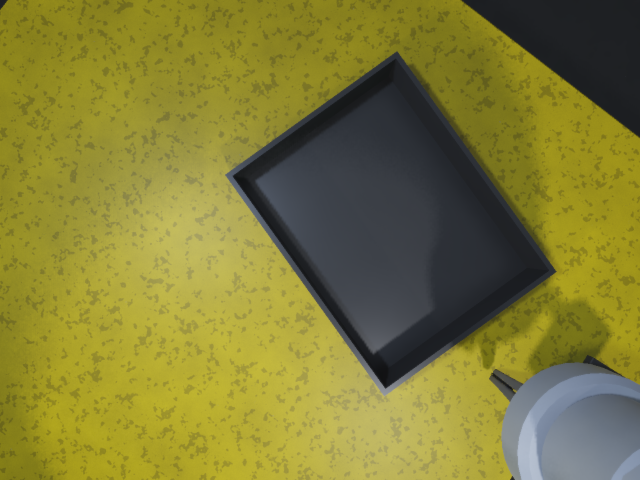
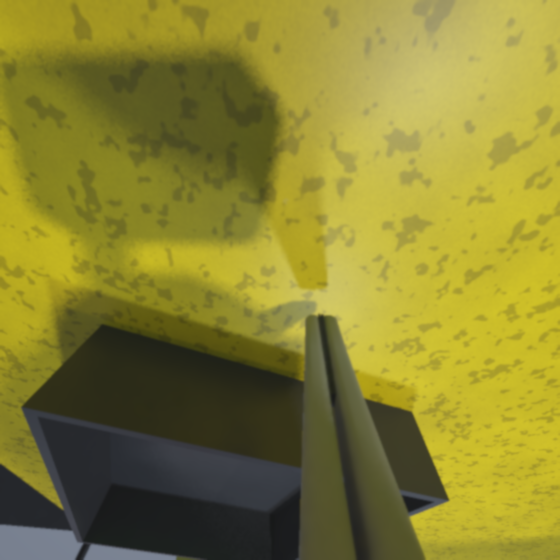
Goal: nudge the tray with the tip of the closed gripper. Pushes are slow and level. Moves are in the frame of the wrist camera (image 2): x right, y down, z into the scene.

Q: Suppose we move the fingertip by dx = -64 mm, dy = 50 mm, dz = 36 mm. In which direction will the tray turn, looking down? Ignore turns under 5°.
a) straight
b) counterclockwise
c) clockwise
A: b

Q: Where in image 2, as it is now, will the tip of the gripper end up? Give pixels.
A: (177, 409)

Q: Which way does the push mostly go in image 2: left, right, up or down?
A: left

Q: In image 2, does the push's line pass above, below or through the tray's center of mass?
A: Above it

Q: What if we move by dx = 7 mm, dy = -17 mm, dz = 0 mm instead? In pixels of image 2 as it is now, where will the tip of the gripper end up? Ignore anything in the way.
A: (340, 270)

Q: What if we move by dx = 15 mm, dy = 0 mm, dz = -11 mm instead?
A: (377, 325)
